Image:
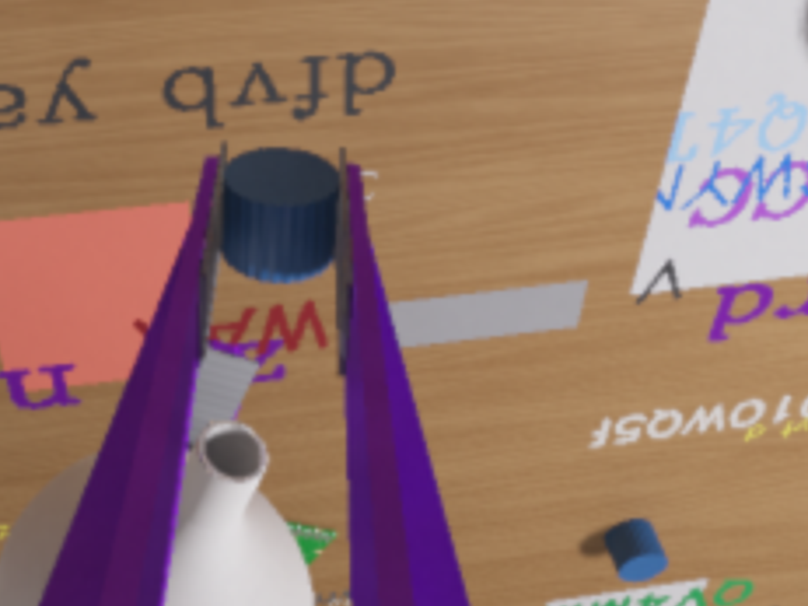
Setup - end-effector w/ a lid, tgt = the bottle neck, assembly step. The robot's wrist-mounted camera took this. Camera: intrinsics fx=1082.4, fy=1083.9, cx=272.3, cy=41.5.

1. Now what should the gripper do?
Tilt the lid's rear end 19° right and 5° toward the camera, pivoting on its leading end. Shift the lid 7.5 mm right and 13.6 mm toward the camera. Then guide it straight on.
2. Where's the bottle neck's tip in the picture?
(232, 450)
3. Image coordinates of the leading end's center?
(277, 249)
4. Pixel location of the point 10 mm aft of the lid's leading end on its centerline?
(280, 194)
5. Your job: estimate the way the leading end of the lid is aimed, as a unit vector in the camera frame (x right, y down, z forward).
[-0.05, 0.92, 0.39]
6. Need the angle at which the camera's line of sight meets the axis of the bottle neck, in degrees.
39°
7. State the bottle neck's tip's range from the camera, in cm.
18.4 cm
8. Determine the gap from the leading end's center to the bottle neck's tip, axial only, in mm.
29.5 mm
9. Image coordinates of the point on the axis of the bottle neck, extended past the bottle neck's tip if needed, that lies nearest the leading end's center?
(294, 328)
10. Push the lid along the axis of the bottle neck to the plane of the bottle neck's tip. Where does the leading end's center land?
(220, 370)
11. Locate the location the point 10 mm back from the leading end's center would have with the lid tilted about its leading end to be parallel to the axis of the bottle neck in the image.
(298, 203)
